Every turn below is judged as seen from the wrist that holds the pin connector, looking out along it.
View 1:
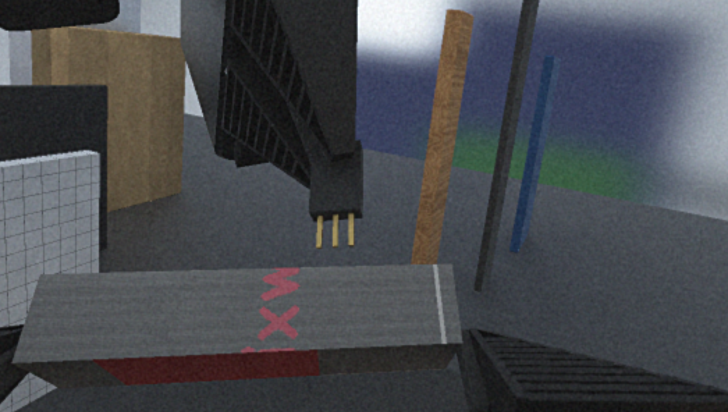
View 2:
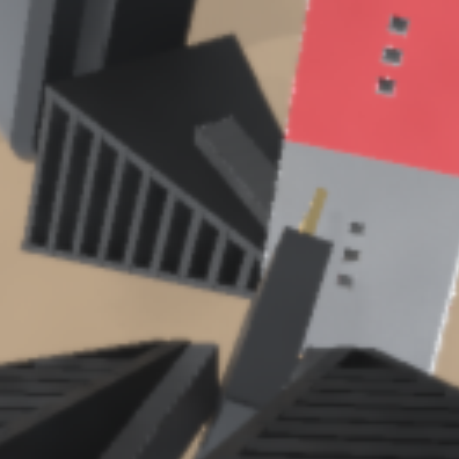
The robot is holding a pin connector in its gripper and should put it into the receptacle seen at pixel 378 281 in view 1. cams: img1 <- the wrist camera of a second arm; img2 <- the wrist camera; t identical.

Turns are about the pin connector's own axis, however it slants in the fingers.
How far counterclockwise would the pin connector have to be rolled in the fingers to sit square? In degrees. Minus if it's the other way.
23
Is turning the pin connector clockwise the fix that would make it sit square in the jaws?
No
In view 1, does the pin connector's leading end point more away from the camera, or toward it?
Toward
